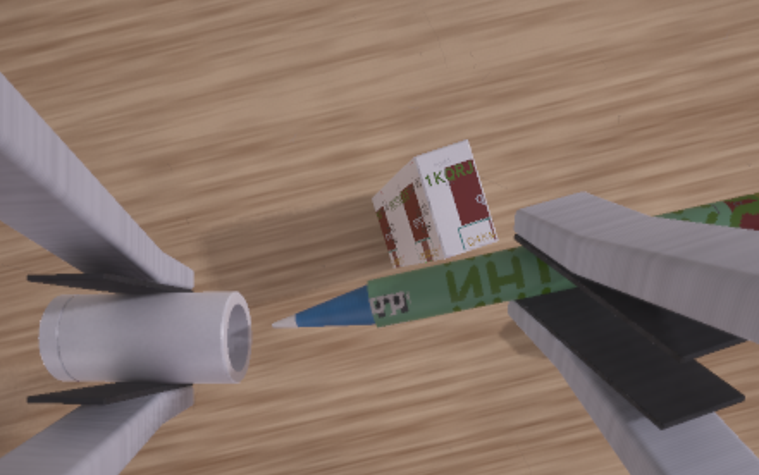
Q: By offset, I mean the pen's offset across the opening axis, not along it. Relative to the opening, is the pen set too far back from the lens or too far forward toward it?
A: Too far back from the lens, 1.6 mm.
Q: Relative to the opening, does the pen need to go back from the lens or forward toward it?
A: Forward toward the lens, 1.6 mm.
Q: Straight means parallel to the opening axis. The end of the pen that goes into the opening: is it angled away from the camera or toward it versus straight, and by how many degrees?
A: Away from the camera, 2°
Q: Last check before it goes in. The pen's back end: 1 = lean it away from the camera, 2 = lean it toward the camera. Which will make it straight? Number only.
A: 1
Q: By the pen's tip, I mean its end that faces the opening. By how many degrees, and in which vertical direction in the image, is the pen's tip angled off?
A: 11° down
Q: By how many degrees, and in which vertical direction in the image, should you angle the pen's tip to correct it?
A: 11° up
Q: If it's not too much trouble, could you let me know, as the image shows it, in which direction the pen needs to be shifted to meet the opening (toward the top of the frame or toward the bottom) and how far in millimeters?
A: Toward the bottom of the frame, 2.4 mm
